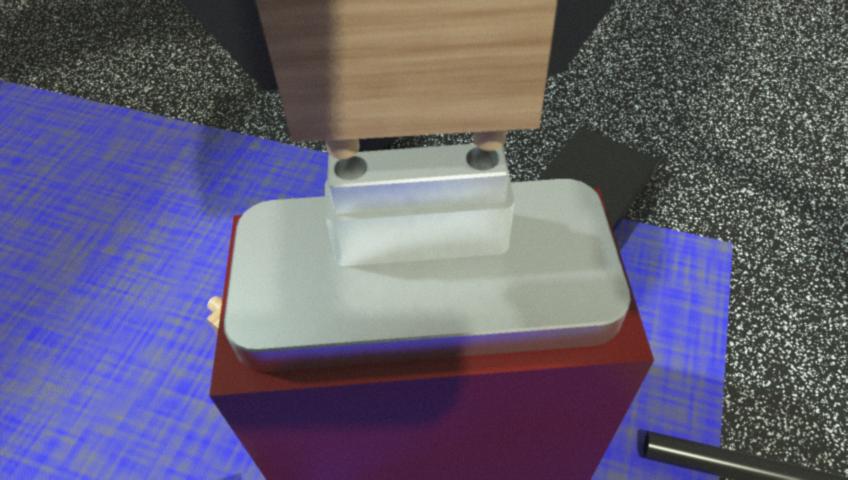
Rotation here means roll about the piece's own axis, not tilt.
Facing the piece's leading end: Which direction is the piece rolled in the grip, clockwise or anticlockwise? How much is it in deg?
0°
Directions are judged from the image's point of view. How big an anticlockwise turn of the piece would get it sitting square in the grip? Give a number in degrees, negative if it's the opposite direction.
0
